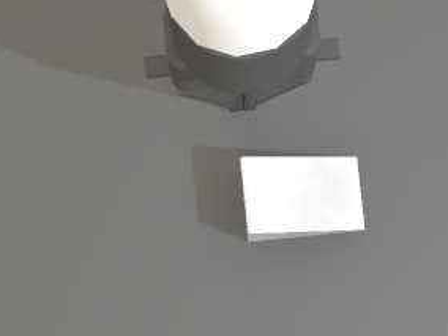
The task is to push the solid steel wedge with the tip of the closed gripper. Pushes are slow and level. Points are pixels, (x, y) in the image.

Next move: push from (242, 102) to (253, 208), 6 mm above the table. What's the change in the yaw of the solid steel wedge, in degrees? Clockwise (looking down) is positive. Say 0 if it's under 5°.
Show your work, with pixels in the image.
In the image, it goes mostly down.
The center of mass is at (286, 197).
The push's line passes left of the center of mass.
Pushing down, left of the center of mass, turns it counterclockwise.
Answer: -30
